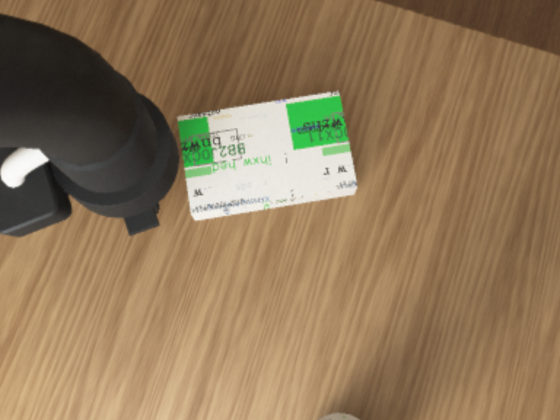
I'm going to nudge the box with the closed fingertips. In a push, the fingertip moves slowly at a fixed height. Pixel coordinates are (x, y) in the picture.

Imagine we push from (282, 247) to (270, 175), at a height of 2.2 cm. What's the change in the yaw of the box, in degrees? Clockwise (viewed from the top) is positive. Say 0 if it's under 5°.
0
